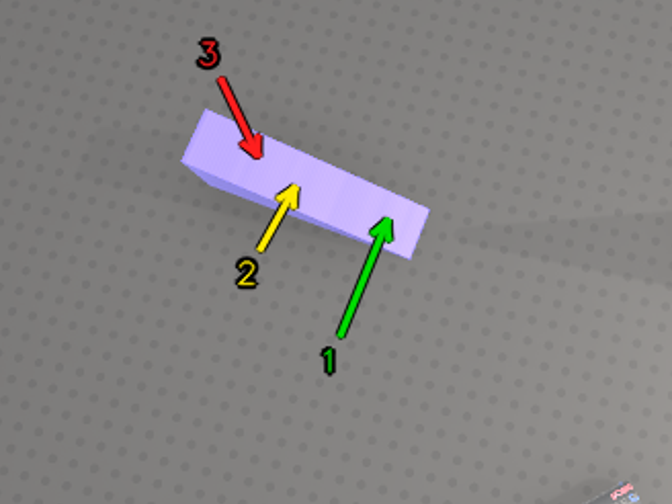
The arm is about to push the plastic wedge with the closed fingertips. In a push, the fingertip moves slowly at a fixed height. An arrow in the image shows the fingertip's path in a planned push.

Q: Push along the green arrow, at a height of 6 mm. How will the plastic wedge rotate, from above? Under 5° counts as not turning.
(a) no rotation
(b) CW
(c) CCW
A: c
